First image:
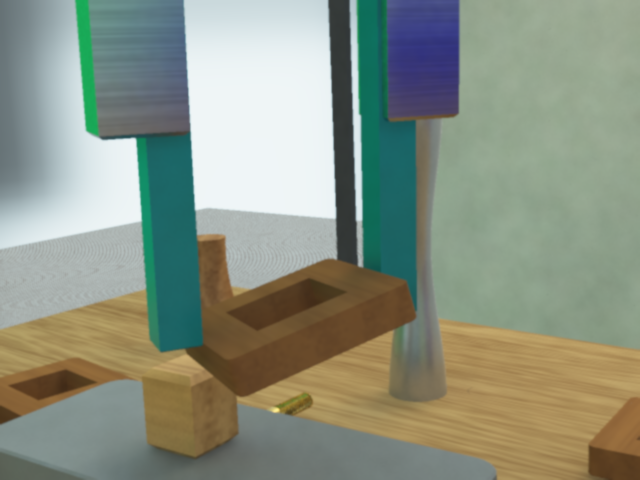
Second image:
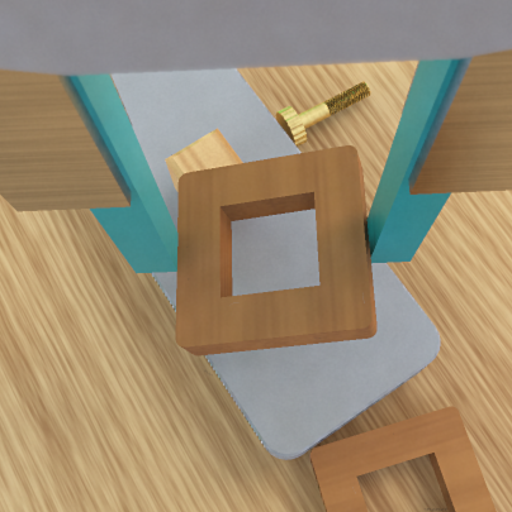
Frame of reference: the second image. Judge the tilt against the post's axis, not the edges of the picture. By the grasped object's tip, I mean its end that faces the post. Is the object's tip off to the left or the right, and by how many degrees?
The right, 14°
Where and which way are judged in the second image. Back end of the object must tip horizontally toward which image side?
Right
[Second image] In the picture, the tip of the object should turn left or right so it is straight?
left
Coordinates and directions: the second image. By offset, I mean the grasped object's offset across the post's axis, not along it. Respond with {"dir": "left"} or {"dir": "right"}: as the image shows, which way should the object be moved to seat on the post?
{"dir": "left"}
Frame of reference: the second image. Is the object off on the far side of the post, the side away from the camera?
No
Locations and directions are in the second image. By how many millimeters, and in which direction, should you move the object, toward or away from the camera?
37.7 mm away from the camera
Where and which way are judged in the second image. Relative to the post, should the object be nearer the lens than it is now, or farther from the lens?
Farther
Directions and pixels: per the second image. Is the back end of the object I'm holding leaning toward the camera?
No.
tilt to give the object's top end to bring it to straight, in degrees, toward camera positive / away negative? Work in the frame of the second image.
+5°
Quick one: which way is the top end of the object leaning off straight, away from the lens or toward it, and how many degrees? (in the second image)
Away from the lens, 5°
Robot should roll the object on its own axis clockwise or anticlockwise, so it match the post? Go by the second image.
anticlockwise
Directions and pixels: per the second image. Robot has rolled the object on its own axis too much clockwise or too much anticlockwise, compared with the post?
clockwise
